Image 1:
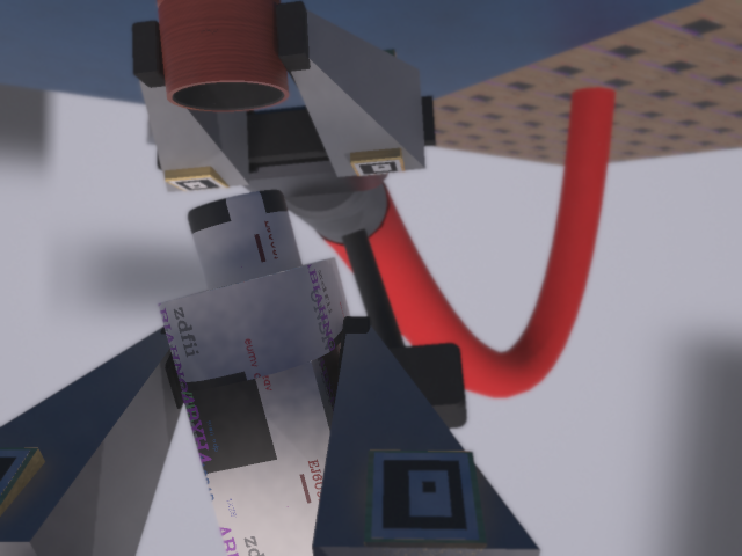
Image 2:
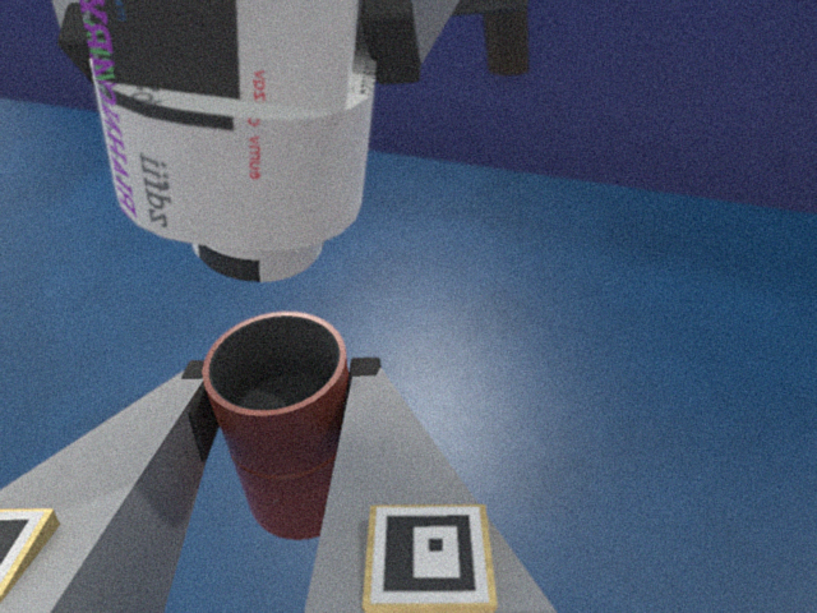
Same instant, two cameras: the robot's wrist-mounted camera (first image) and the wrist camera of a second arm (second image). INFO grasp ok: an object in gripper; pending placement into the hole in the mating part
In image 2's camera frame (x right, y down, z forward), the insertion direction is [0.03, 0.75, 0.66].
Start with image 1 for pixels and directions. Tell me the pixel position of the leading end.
(235, 201)

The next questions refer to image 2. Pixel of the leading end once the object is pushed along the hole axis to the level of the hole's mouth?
(281, 342)

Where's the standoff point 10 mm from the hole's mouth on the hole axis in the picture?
(266, 325)

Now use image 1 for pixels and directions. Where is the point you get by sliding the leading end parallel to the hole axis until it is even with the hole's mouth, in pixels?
(224, 92)

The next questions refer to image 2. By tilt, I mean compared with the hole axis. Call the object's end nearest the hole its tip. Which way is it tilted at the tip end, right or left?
left

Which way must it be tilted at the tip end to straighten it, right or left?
right

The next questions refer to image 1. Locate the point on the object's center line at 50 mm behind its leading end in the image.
(286, 391)

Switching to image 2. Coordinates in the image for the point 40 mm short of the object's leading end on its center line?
(254, 29)

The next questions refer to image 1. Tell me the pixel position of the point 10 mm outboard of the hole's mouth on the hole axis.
(233, 137)

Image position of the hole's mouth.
(229, 97)

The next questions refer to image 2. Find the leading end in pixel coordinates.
(259, 242)

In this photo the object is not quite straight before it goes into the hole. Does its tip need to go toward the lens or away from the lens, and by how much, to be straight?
Toward the lens, 4°

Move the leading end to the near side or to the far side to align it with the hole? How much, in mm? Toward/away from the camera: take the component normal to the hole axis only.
Near side, 4.8 mm

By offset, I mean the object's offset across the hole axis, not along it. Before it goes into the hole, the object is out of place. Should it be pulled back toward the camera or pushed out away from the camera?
Pulled back

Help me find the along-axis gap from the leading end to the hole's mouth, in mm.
27.1 mm

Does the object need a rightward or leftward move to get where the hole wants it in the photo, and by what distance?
Leftward, 2.3 mm

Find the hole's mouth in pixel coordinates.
(274, 359)
